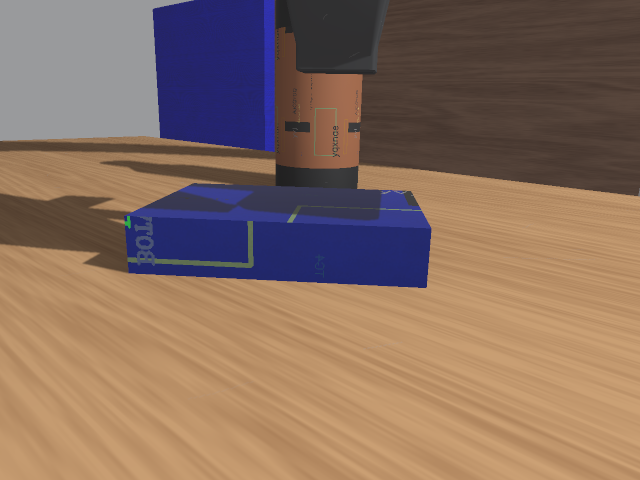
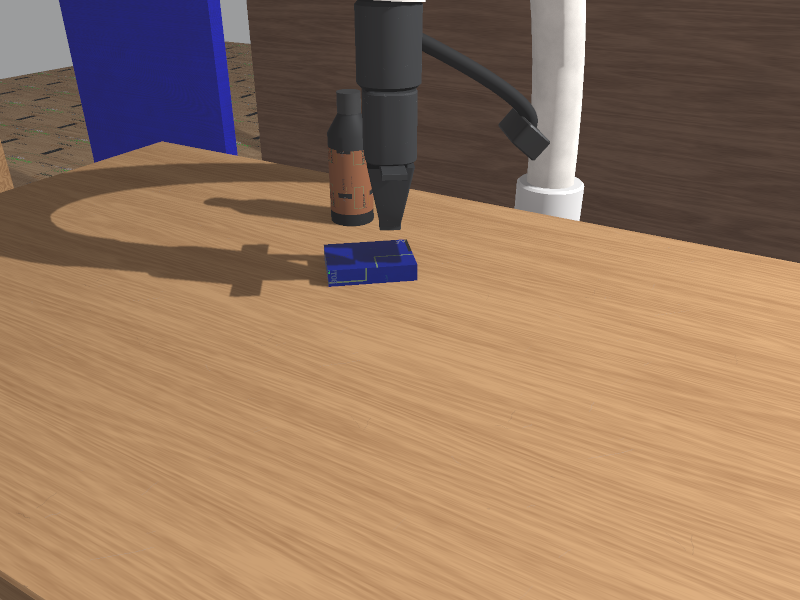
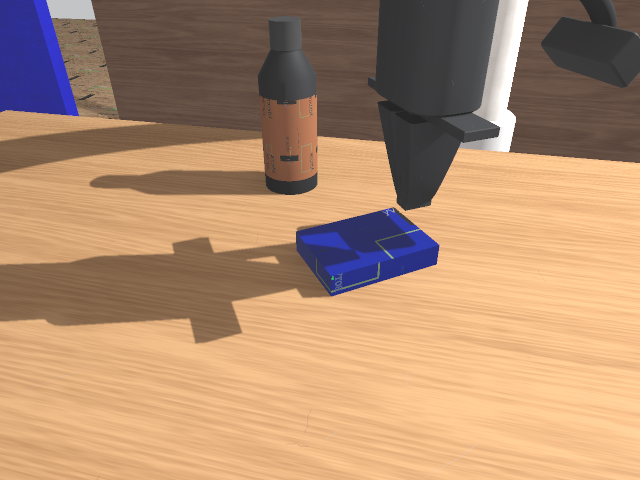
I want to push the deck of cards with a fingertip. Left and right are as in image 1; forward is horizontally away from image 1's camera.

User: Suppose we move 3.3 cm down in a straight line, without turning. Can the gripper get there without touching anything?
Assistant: Yes.
